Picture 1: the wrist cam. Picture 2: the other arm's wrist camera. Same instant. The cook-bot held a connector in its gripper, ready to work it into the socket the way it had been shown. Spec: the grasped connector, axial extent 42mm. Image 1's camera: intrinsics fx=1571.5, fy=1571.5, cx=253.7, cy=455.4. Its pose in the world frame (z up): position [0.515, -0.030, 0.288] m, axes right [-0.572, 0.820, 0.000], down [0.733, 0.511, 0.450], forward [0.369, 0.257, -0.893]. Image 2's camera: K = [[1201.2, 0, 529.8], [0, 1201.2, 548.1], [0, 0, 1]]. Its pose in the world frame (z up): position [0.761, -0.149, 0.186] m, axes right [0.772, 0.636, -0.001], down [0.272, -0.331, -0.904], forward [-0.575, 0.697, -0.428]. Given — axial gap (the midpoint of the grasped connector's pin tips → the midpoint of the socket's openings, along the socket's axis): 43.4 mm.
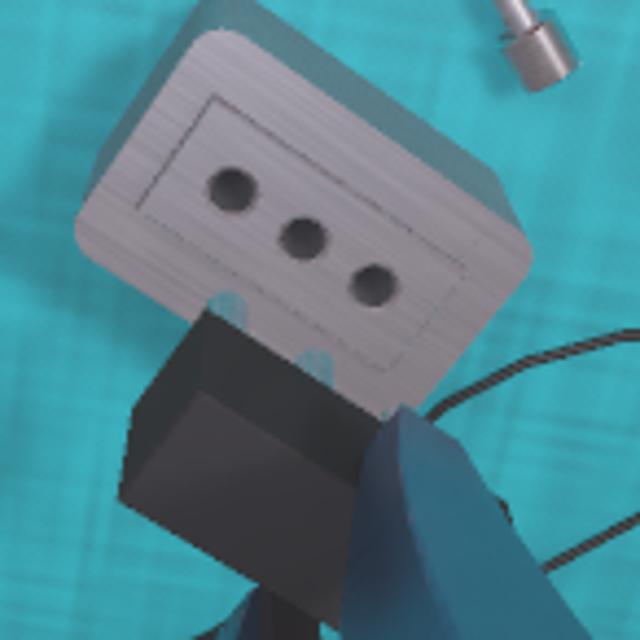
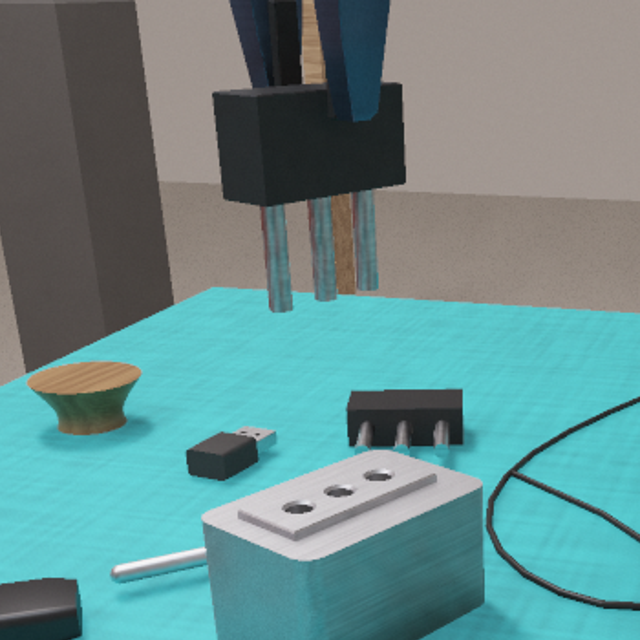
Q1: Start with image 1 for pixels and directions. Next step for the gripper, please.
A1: It's lined up and straight, so push it straight in.
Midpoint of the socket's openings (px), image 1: (303, 241)
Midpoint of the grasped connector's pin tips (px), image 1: (314, 367)
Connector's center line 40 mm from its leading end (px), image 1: (329, 545)
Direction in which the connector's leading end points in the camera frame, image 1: [0.00, -0.45, 0.89]
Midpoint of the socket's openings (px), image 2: (340, 490)
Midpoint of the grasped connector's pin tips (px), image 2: (326, 298)
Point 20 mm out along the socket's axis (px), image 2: (334, 405)
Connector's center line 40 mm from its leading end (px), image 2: (311, 95)
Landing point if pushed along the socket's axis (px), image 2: (340, 490)
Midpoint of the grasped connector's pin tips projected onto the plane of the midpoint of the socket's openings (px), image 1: (303, 241)
